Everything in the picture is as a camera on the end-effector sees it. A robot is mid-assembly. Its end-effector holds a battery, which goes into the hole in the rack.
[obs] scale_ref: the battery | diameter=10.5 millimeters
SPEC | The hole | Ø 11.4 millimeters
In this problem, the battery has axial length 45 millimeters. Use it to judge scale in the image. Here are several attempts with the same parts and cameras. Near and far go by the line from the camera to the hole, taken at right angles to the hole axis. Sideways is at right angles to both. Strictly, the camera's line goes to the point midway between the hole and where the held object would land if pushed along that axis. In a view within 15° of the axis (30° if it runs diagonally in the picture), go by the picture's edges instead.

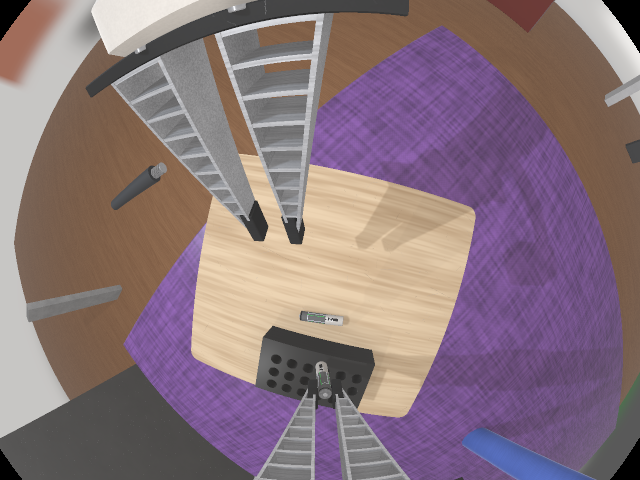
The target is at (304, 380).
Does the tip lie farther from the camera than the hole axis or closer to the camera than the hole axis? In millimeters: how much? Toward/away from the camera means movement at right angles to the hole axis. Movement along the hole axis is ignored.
Closer, 30 mm

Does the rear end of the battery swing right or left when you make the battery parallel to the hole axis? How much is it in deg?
Left, 10°

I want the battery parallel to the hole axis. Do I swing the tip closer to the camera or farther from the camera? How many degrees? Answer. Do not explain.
Closer, 3°
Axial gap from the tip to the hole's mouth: 11 mm

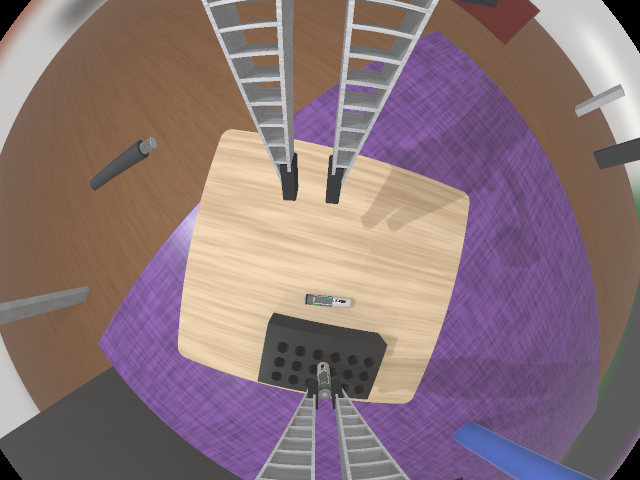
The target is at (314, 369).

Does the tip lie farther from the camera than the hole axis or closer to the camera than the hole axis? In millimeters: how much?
Closer, 4 mm

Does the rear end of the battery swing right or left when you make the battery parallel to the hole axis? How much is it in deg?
Right, 1°

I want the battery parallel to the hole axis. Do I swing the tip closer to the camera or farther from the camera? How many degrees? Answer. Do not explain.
Closer, 1°
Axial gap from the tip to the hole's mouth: 3 mm

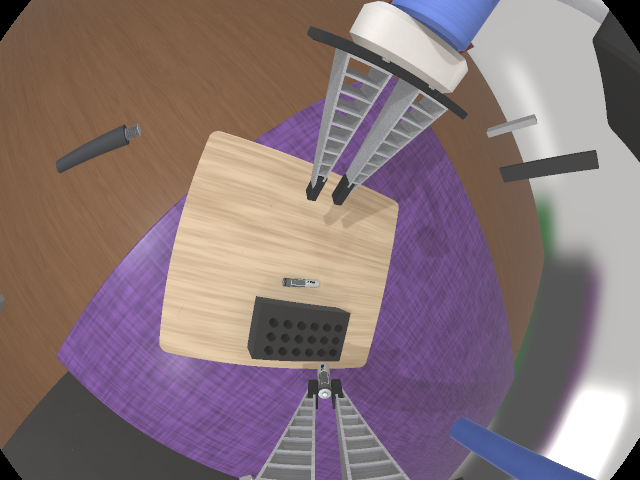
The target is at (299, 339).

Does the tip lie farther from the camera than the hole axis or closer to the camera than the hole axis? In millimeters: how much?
Farther, 4 mm

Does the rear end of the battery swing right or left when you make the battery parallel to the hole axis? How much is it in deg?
Right, 19°
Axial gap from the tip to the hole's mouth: 61 mm

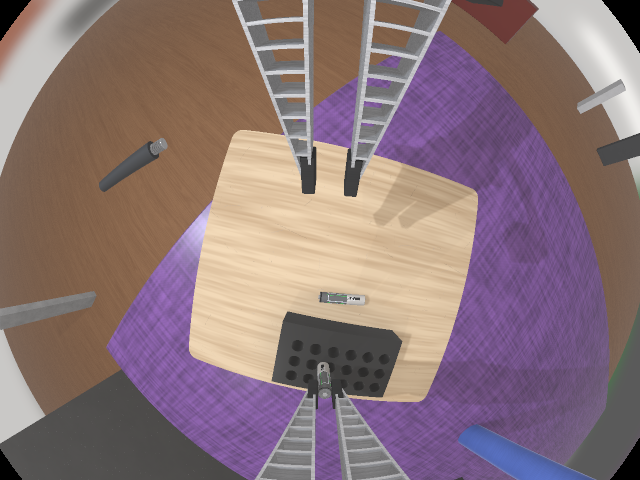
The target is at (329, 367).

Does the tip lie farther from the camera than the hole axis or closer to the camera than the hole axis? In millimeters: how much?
Closer, 2 mm

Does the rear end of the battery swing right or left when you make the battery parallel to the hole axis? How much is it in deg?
0°

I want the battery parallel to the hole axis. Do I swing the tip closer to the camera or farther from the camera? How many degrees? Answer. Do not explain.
Farther, 1°
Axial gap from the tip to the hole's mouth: 1 mm

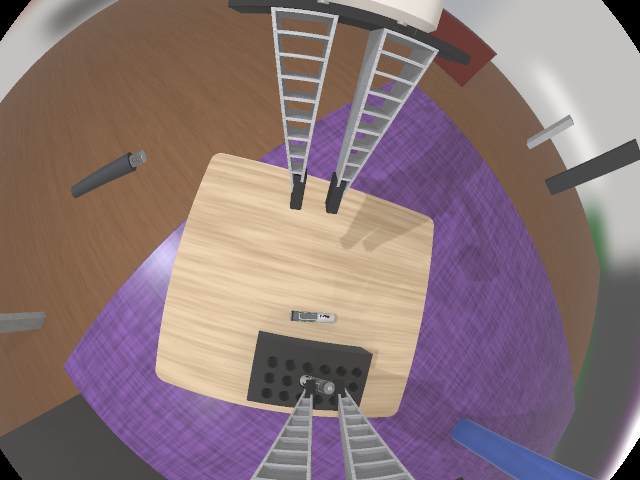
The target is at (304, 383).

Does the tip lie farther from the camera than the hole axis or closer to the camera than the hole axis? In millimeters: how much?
Closer, 5 mm

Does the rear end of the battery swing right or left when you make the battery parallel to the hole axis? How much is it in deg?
Left, 19°

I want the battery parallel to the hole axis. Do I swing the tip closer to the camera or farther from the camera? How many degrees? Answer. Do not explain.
Closer, 7°
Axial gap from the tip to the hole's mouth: 4 mm
